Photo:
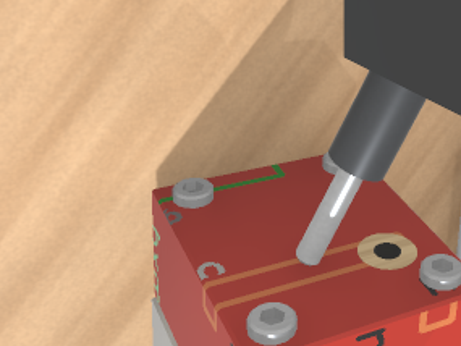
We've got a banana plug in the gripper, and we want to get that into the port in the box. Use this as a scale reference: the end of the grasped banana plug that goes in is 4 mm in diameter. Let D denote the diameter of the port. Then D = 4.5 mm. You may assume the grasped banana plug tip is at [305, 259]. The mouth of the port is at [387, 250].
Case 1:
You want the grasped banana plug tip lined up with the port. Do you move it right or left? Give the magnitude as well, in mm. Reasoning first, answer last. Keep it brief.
Tip at [305, 259], port at [387, 250]
Gap along the axis ≈ 0.7 mm
Pushed straight in, it lands at [305, 263]
Its miss has a component of 80.6 px left
Scale that way ≈ 6.41 px/mm
Offset = 80.6 / 6.41 = 12.6 mm
=> Right, 12.6 mm

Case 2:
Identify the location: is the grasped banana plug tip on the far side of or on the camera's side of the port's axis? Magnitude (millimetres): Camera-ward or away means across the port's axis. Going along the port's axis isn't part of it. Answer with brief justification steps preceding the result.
Tip at [305, 259], port at [387, 250]
Gap along the axis ≈ 0.7 mm
Pushed straight in, it lands at [305, 263]
Its miss has a component of 15.9 px towards the camera
Scale that way ≈ 3.88 px/mm
Offset = 15.9 / 3.88 = 4.1 mm
=> Camera's side, 4.1 mm

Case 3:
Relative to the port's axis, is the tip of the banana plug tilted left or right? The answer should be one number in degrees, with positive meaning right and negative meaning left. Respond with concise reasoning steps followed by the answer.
Tip at [305, 259]
20 mm back along its center line: [362, 152]
If it were straight, that would be at [311, 145]
The difference has a component of 51.3 px right
At about 6.86 px/mm, that's 51.3 / 6.86 = 7.5 mm
Its back end leans asin(7.5 / 20) = 22° that way, so its tip points left
=> -22

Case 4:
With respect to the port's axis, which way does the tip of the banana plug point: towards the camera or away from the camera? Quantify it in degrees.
Towards, 5 deg

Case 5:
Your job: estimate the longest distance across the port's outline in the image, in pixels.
28 px

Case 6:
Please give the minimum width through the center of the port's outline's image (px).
17 px

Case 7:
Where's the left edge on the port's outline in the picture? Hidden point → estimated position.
[373, 250]
